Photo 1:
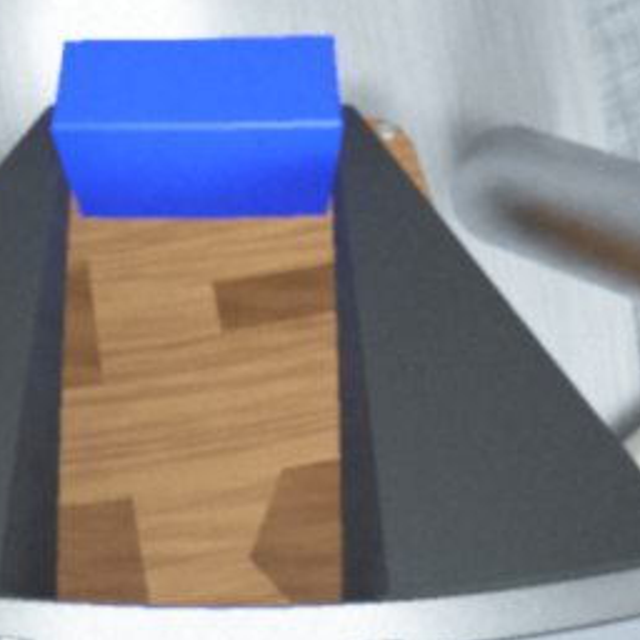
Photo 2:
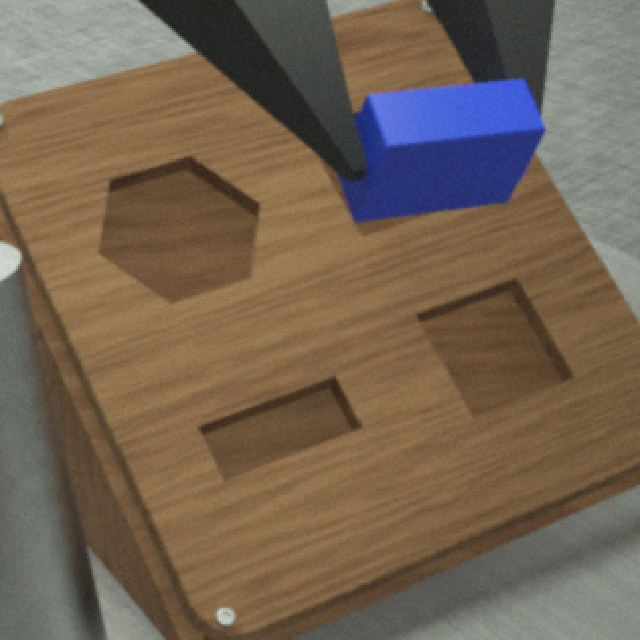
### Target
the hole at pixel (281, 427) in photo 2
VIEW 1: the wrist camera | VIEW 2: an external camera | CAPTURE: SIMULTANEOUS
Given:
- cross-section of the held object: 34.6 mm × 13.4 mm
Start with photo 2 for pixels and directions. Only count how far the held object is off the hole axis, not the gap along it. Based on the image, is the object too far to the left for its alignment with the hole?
No
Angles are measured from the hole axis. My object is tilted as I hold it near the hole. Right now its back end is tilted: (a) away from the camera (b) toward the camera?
a
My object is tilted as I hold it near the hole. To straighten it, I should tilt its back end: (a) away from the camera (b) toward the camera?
b
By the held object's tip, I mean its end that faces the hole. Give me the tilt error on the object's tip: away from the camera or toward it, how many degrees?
Toward the camera, 2.4°
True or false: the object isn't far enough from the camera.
False
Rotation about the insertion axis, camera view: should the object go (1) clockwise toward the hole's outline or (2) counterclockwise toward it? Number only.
2
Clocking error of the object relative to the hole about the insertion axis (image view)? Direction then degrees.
CW 10.0 deg
